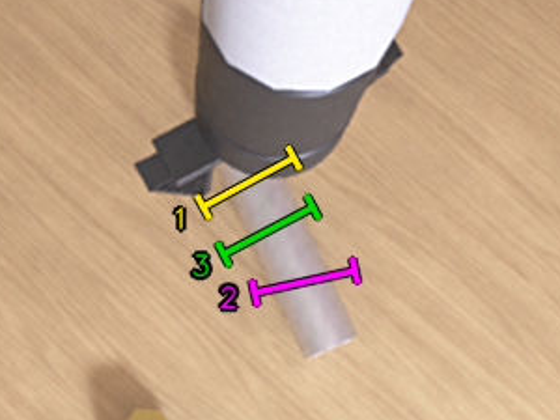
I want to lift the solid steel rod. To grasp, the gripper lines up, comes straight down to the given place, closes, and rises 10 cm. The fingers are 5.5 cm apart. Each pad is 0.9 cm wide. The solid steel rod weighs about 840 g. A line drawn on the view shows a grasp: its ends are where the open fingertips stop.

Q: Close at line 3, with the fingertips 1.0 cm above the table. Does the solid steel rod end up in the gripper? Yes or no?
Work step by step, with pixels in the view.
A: Open fingertips: [223, 254] and [312, 207]
Way in: clear.
The fingers overlap it by 2.1 cm from their tips.
Width at the pads: 3.1 cm
Once gripped, the pads press on it head-on.
Weight: about 840 g
Center of mass: [275, 225], 0.1 cm horizontally from the middle of where it's gripped
The pads can hold that.
Answer: Yes
